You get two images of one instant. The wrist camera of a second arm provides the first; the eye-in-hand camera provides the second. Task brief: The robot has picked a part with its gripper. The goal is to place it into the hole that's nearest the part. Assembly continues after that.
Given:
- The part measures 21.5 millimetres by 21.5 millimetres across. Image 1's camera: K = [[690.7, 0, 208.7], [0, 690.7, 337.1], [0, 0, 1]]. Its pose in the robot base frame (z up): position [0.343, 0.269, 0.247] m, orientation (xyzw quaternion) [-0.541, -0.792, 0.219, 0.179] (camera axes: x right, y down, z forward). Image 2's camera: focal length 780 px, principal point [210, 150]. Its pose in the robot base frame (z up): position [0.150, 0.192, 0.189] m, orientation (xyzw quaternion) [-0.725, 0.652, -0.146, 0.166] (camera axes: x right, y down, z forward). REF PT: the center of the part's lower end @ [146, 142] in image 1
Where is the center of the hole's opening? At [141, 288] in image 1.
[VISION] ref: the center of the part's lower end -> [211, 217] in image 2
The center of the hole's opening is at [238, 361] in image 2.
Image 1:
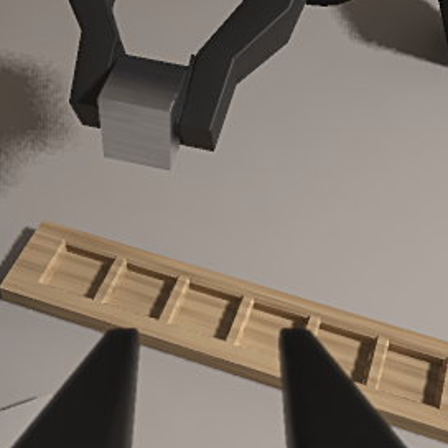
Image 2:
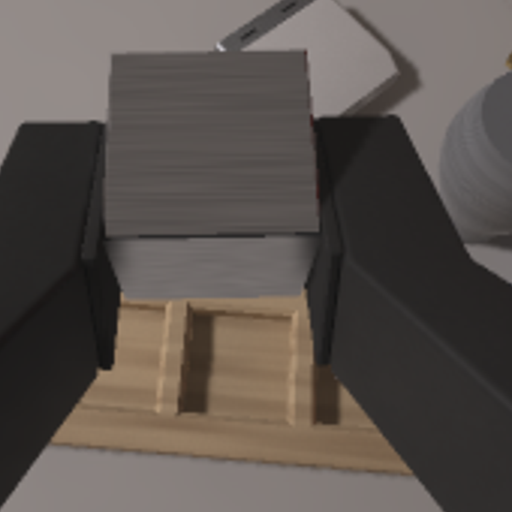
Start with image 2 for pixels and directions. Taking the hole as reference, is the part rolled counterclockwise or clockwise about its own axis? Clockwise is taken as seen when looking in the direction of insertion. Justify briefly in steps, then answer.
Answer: Across its lower end, its midline runs from [128, 218] to [294, 215]
Matched to the hole, that would run from [128, 211] to [294, 223]
So it's rolled about 6° counterclockwise
Answer: counterclockwise
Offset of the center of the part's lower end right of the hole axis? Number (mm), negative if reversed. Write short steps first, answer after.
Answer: Lower end at [211, 217], hole at [238, 361]
Gap along the axis ≈ 84.5 mm
Pushed straight in, it lands at [212, 348]
Its miss has a component of 25.9 px left
Scale that way ≈ 4.41 px/mm
Offset = 25.9 / 4.41 = 5.9 mm
Answer: -5.9
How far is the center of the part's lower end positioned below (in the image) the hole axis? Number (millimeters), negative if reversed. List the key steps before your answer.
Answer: Lower end at [211, 217], hole at [238, 361]
Gap along the axis ≈ 84.5 mm
Pushed straight in, it lands at [212, 348]
Its miss has a component of 13.0 px up in the image
Scale that way ≈ 4.48 px/mm
Offset = 13.0 / 4.48 = 2.9 mm
Answer: -2.9
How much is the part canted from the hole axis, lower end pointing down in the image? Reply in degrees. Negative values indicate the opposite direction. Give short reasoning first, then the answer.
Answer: Lower end at [211, 217]
20 mm back along its center line: [210, 150]
If it were straight, that would be at [210, 150]
The difference has a component of 0.0 px down in the image
At about 8.47 px/mm, that's 0.0 / 8.47 = 0.0 mm
Its top leans asin(0.0 / 20) = 0° that way
Answer: 0
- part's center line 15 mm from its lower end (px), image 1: [145, 103]
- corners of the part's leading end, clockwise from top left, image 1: [124, 114], [187, 126], [170, 171], [104, 157]
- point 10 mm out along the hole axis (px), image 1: [140, 274]
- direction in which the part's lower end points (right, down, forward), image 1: [-0.05, 0.54, 0.84]
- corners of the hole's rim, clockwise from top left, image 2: [192, 307], [292, 314], [288, 420], [182, 411]
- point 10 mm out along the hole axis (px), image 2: [240, 353]
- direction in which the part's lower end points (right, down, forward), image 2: [0.00, 0.43, 0.90]
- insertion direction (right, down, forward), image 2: [0.00, 0.43, 0.90]
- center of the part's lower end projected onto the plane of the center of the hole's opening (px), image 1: [152, 296]
